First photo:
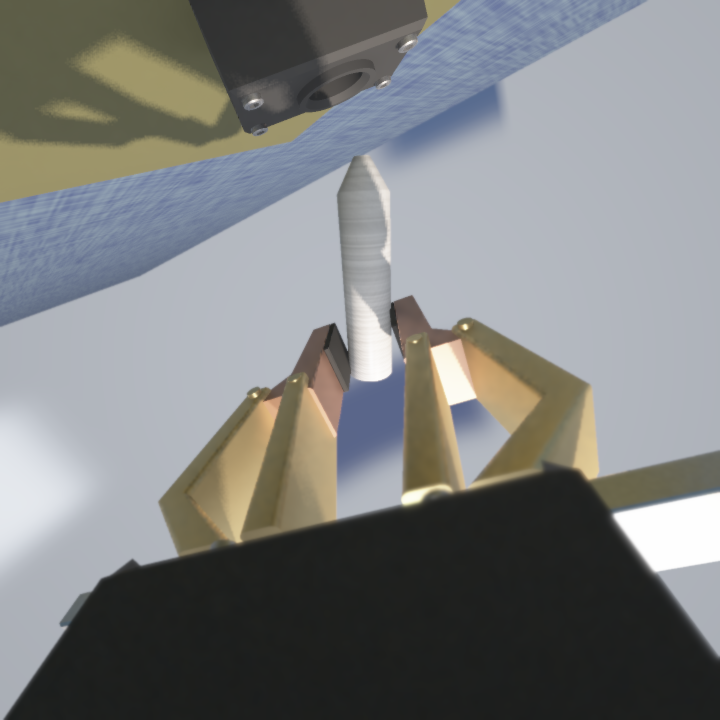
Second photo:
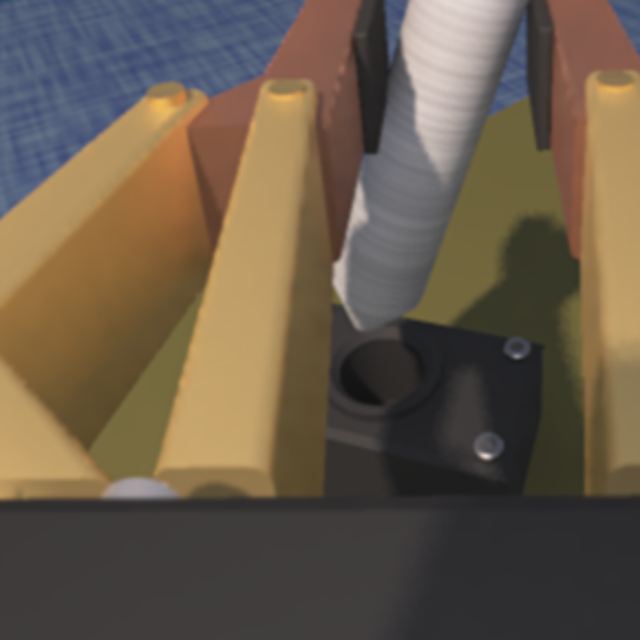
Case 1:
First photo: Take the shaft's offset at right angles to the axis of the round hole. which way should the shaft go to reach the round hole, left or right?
left
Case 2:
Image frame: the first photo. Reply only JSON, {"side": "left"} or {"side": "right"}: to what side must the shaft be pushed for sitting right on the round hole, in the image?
{"side": "left"}
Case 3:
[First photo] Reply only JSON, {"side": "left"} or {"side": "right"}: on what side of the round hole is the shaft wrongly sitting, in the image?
{"side": "right"}
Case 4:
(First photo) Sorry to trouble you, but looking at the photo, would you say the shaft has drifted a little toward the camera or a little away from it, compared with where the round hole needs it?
toward
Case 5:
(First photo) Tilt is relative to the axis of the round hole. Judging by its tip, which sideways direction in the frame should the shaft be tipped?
Left
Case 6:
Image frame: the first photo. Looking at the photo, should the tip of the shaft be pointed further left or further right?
It should be pointed further left.
